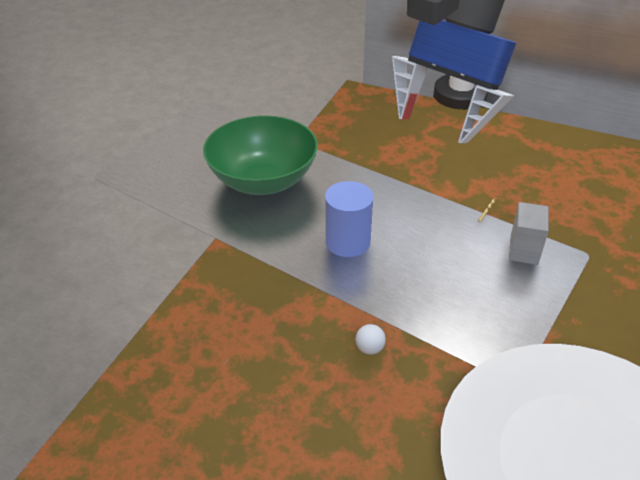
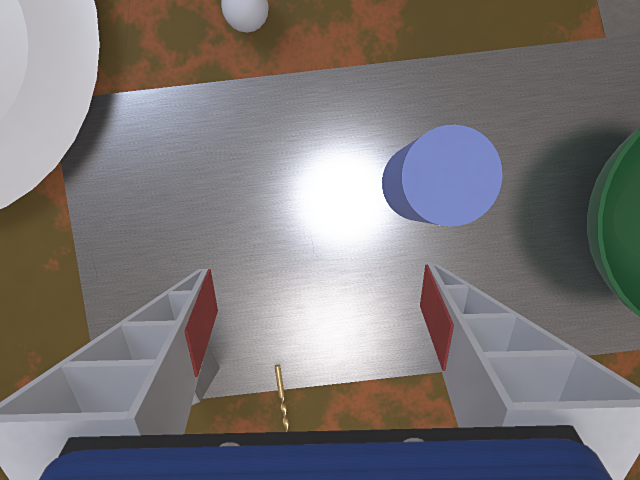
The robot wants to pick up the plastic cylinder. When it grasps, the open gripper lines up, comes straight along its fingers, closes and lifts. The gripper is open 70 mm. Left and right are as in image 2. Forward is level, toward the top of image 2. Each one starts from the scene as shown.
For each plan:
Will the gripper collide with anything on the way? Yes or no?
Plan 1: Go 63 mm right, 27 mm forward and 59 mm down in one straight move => No
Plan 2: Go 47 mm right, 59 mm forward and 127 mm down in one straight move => Yes
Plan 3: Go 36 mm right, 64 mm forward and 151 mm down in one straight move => Yes
